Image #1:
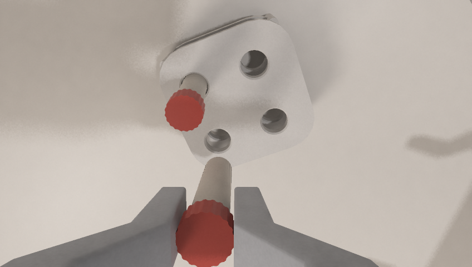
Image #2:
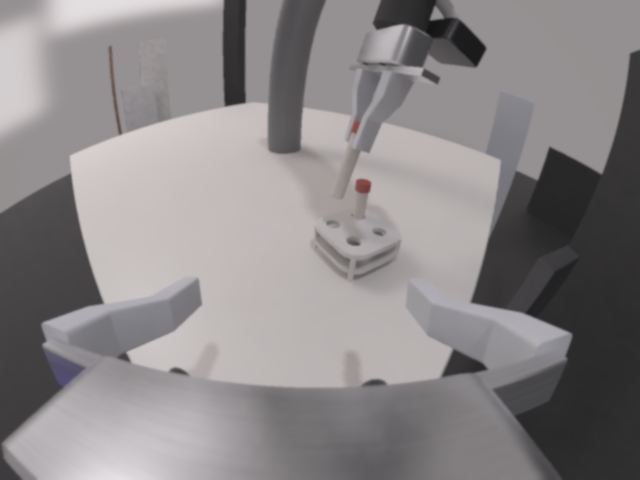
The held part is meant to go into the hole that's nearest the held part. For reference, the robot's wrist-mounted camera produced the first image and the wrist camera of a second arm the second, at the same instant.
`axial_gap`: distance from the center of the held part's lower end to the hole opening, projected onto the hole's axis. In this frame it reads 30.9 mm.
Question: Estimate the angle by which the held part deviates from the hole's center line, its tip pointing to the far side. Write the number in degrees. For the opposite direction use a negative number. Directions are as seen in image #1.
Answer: +14

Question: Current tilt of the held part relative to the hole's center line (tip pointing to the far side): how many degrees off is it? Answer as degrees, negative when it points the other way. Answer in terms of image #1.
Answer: +14

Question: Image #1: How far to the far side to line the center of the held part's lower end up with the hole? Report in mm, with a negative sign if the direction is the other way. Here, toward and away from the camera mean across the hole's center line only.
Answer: 0

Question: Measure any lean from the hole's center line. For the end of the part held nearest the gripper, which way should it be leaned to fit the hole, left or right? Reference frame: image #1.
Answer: right
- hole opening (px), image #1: [218, 141]
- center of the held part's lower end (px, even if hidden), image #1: [218, 169]
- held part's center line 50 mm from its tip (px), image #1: [210, 210]
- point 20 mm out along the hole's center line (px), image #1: [216, 158]
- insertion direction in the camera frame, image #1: [0.00, -0.40, 0.92]
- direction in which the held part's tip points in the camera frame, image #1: [0.00, -0.16, 0.99]
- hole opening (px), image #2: [333, 223]
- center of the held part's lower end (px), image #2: [336, 196]
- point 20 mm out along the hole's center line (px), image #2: [335, 205]
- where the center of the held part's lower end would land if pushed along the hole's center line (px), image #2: [333, 224]
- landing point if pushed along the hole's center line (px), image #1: [220, 141]

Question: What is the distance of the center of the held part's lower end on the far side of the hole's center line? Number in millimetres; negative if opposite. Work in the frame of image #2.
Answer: -1

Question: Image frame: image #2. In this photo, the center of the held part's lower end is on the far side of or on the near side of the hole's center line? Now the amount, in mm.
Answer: near side, 1 mm
